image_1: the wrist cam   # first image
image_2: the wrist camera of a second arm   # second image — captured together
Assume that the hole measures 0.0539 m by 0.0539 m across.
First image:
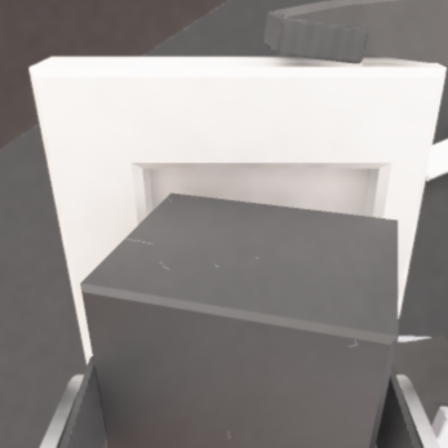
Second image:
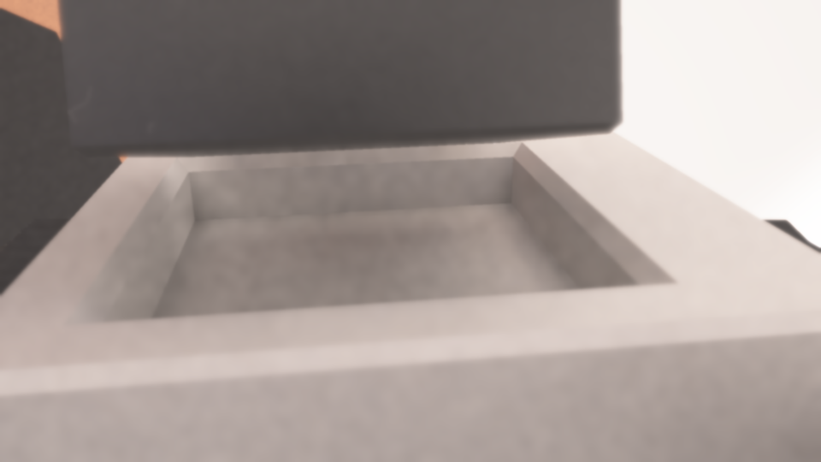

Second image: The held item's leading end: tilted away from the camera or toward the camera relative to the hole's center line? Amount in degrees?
15 degrees toward
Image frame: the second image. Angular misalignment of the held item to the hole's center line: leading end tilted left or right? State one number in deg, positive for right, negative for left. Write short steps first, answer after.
Leading end at (351, 147)
10 mm back along its center line: (347, 64)
If it were straight, that would be at (348, 64)
The difference has a component of 1.1 px left
At about 8.43 px/mm, that's 1.1 / 8.43 = 0.1 mm
Its rear end leans asin(0.1 / 10) = 1° that way, so its leading end points right
Final answer: 1
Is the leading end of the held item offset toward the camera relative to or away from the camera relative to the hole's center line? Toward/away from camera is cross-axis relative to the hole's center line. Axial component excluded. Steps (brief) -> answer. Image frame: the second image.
The second image: leading end at (351, 147), hole at (365, 204)
The first image: leading end at (274, 298), hole at (259, 274)
Let g be the gap along the axis, d the offset away from the second image's camera, and s the offset to the right in the second image
s ≈ -1.4 mm
In the second image it looks 7.0 mm out along the axis: 0.95 g + 0.32 d = 7.0
In the first image it looks 3.3 mm across the axis (right is positive): -0.99 d + 0.12 s = 3.3
Solving: g = 8.5 mm, d = -3.5 mm
Final answer: toward
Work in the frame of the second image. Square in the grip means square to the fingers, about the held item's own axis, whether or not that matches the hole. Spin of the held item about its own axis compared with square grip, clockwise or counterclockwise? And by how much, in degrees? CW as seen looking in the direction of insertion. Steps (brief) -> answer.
Across its leading end, its midline runs from (154, 156) to (539, 139)
Square in the fingers, that would run from (153, 156) to (538, 139)
So it's rolled about 1° clockwise
Final answer: 1 degree clockwise
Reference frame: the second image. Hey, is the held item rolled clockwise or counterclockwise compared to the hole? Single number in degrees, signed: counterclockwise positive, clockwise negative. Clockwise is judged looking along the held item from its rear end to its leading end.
-1
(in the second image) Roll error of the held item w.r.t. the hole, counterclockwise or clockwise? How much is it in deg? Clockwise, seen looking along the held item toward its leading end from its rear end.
1 degree clockwise
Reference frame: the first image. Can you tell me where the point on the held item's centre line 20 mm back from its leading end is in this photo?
(254, 352)
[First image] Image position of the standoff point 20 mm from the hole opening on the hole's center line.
(262, 322)
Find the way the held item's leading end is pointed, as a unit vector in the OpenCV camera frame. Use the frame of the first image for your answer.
[0.26, -0.48, 0.84]
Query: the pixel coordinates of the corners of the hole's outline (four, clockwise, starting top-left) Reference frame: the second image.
(187, 159), (513, 145), (650, 276), (93, 313)
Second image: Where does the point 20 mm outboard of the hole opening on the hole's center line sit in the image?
(359, 48)
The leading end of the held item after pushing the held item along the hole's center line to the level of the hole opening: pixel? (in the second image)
(354, 213)
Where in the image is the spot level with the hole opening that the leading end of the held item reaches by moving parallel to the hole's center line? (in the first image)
(272, 279)
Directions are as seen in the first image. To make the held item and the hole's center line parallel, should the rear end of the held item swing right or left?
right
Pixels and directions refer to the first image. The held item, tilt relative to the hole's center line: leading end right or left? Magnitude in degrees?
15 degrees right
